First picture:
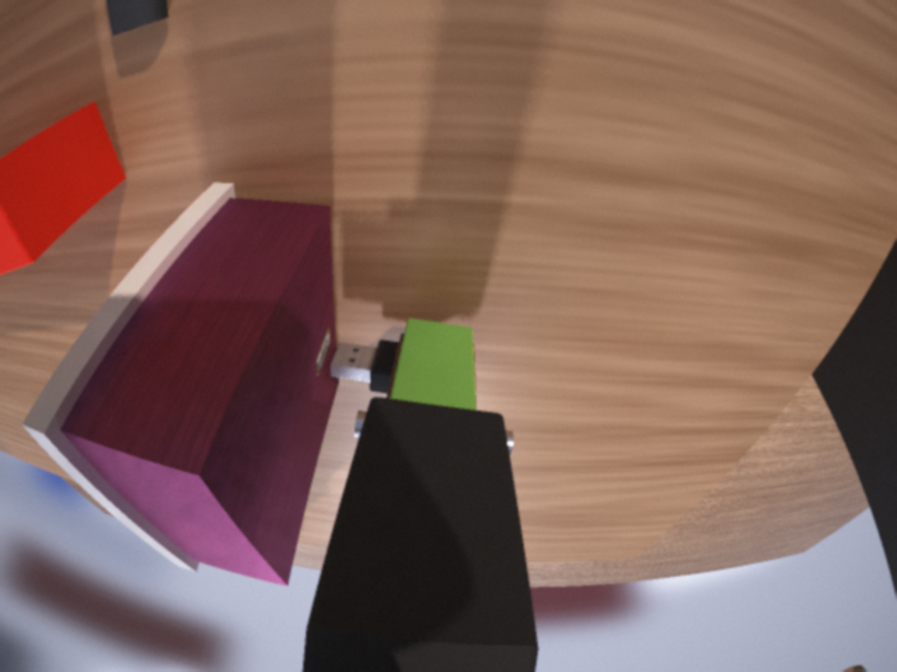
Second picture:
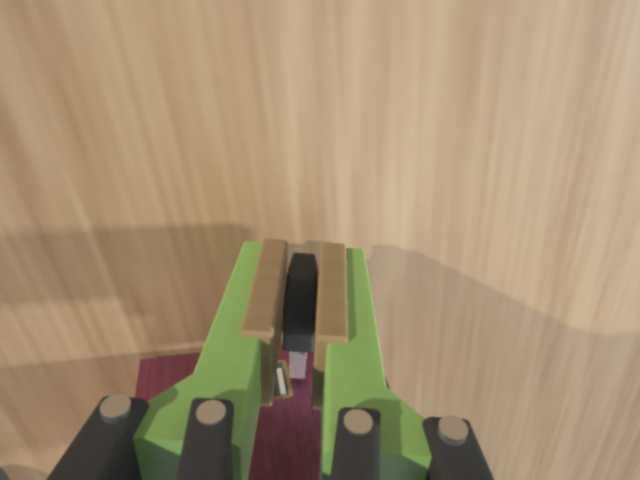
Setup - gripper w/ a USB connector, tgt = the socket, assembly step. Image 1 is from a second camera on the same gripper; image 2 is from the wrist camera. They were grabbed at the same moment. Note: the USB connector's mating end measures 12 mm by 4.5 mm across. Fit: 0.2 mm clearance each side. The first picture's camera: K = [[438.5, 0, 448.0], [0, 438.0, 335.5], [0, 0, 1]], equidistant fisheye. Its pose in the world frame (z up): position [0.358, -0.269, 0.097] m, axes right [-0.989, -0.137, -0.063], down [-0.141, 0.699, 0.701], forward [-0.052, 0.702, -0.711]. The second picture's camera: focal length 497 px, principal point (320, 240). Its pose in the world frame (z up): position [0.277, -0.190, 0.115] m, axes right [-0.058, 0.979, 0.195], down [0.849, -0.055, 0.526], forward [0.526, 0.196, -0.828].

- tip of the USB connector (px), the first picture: (335, 358)
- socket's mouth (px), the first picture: (323, 350)
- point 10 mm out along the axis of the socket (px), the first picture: (357, 355)
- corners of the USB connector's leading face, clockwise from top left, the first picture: (339, 341), (339, 353), (330, 376), (330, 364)
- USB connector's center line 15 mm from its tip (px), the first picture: (384, 365)
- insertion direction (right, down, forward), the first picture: [-0.99, -0.14, -0.05]
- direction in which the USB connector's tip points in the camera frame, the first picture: [-0.99, -0.14, -0.05]
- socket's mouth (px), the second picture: (278, 378)
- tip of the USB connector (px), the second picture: (298, 363)
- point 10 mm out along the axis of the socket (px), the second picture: (278, 353)
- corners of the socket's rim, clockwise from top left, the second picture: (267, 364), (283, 362), (289, 394), (272, 396)
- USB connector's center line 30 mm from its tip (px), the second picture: (302, 280)
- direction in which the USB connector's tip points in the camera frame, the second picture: [-0.06, 0.85, 0.53]
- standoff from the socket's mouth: 2.4 mm
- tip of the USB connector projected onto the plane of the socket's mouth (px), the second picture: (297, 369)
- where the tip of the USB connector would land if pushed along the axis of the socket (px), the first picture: (327, 357)

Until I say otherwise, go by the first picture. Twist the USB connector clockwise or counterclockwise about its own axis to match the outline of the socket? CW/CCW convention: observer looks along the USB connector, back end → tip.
counterclockwise

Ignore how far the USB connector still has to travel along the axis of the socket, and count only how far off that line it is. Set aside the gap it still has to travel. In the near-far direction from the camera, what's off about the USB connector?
It's too far from the camera.

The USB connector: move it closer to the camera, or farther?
Closer

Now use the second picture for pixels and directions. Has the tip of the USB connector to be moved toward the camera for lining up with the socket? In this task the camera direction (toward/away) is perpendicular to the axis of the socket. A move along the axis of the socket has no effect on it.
yes

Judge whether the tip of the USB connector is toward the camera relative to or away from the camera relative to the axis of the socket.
away
